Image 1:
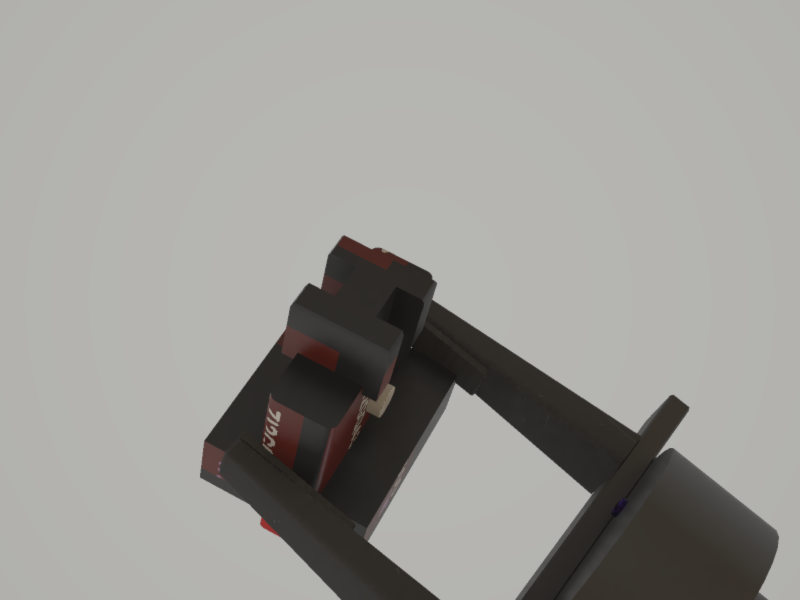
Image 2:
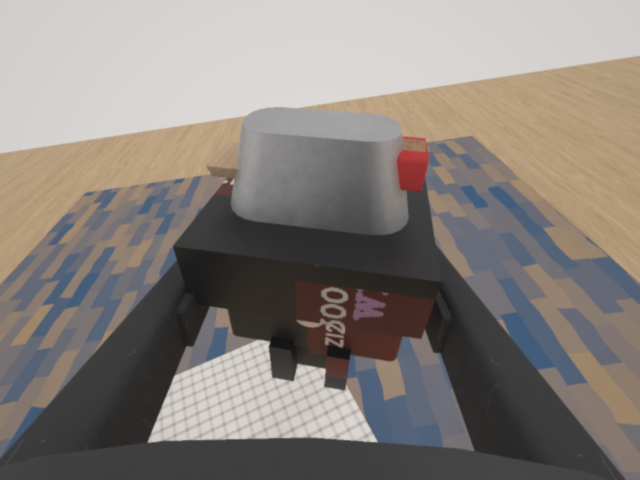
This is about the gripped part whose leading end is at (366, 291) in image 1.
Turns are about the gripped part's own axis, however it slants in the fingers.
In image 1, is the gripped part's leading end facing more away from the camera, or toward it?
toward
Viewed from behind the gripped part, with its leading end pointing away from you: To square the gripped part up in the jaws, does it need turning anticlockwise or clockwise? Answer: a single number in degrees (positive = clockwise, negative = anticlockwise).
-9
